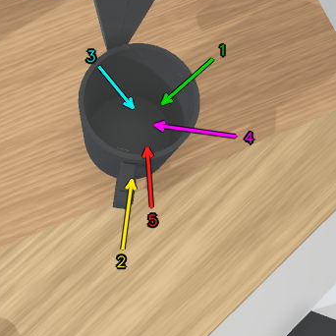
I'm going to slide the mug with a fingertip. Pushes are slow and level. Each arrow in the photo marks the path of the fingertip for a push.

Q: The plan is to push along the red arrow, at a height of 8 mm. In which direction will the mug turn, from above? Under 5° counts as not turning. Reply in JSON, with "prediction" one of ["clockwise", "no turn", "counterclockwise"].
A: {"prediction": "counterclockwise"}
